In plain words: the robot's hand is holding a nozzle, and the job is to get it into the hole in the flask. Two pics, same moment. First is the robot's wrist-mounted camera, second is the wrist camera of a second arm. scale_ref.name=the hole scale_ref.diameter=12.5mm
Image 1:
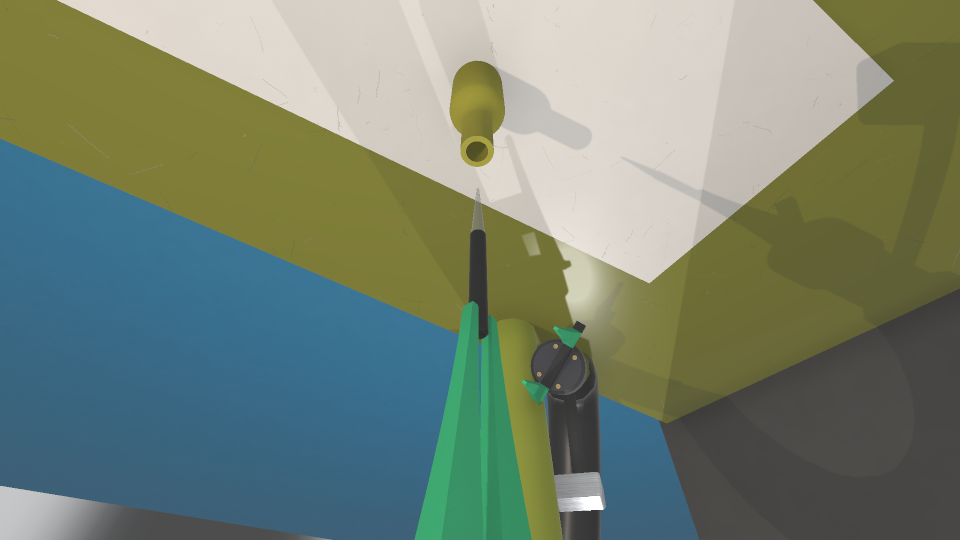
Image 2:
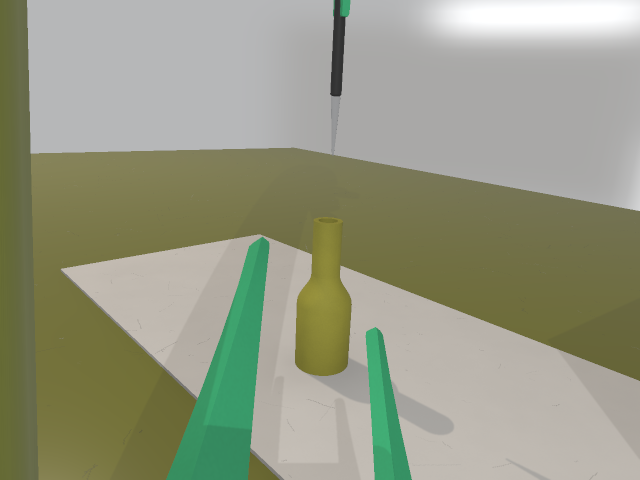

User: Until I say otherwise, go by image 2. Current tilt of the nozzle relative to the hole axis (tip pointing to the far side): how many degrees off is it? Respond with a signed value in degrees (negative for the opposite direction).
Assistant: 0

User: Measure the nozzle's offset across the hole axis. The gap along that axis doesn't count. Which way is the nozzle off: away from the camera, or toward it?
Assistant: away
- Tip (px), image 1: (477, 189)
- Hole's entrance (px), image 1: (477, 151)
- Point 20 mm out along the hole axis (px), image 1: (477, 169)
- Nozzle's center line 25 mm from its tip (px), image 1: (477, 219)
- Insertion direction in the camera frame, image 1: [0.00, -0.69, 0.73]
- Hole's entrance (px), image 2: (328, 220)
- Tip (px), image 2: (332, 155)
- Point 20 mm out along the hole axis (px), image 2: (329, 189)
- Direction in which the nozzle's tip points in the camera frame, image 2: [-0.05, 0.96, 0.28]
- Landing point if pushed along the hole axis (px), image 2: (329, 220)
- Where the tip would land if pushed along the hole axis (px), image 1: (477, 149)

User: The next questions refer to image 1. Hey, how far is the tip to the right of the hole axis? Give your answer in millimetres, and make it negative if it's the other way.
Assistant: 0.5

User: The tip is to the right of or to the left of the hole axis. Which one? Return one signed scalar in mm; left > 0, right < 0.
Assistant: -0.5

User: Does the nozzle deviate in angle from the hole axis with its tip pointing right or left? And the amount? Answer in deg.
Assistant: 0°

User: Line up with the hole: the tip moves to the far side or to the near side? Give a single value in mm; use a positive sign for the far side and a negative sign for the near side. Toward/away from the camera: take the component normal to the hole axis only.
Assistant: 1.3
